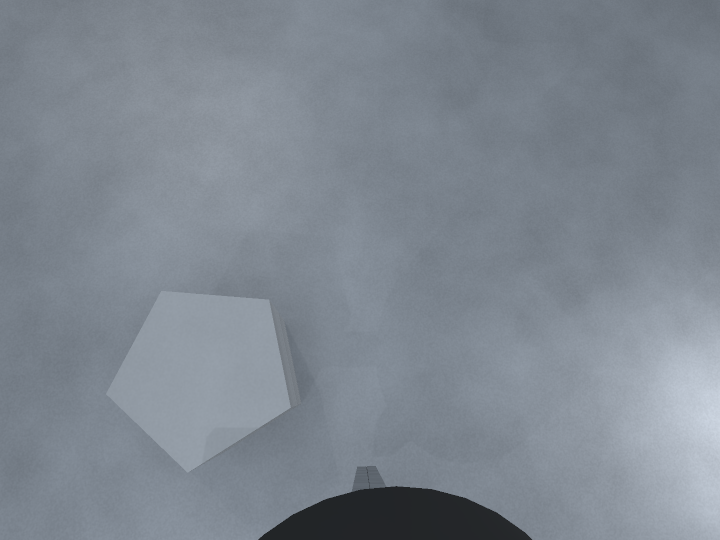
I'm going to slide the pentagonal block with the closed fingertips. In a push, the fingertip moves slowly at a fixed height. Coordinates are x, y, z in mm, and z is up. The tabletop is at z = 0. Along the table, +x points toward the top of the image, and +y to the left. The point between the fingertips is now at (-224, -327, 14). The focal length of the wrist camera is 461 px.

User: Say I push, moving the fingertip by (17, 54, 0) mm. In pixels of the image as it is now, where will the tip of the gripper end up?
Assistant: (199, 424)

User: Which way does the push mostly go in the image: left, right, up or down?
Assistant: left

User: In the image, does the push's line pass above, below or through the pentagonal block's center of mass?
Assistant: Below it

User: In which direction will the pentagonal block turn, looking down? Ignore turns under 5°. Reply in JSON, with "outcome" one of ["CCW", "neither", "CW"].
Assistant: {"outcome": "CW"}

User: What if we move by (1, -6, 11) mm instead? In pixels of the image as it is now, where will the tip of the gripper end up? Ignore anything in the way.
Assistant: (388, 480)

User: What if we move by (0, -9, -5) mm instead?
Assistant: (391, 475)

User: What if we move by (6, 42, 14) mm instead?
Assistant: (224, 467)

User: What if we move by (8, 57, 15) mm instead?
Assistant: (171, 460)
